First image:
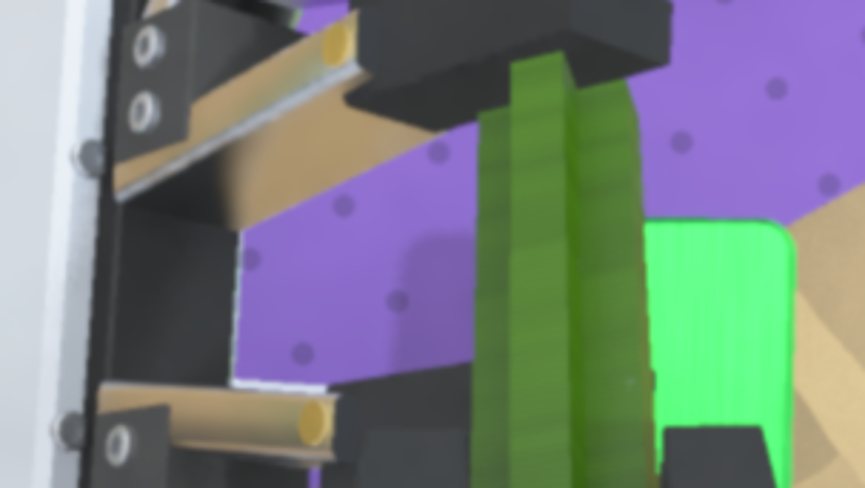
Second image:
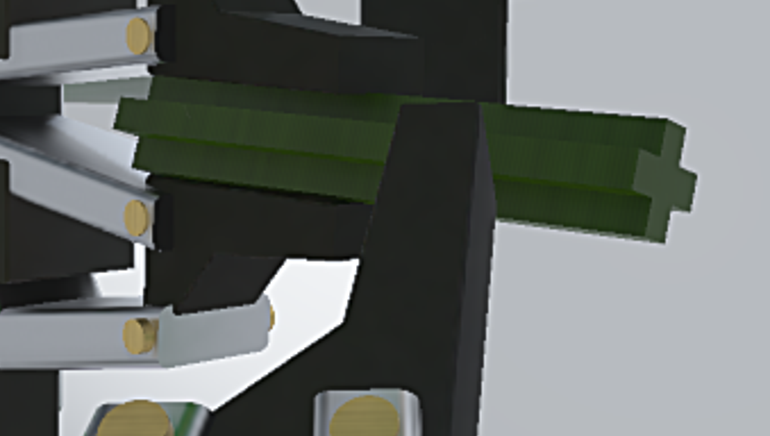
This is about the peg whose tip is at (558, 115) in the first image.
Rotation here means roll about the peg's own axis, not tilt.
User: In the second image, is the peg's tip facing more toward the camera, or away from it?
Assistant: toward
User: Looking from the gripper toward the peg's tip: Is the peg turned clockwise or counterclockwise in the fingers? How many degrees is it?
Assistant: counterclockwise, 15.6°
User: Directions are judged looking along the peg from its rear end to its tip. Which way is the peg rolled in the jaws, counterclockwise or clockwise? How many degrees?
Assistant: counterclockwise, 15.6°
